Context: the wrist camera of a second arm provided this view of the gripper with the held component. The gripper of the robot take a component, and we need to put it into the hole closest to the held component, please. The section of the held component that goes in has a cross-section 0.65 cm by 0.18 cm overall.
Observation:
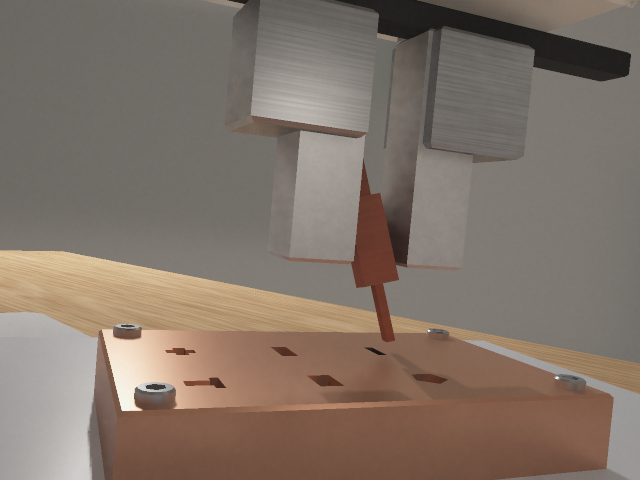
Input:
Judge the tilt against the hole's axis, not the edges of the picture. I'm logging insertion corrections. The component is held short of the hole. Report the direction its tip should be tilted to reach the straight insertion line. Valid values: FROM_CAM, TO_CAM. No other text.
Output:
FROM_CAM
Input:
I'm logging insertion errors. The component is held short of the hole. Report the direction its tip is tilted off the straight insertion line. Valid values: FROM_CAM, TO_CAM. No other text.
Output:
TO_CAM
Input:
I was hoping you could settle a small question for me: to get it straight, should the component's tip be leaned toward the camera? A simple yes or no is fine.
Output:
No
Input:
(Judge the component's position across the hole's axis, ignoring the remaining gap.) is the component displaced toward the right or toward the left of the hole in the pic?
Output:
toward the right
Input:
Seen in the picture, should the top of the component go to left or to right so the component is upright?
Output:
right
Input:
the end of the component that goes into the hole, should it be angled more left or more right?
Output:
left
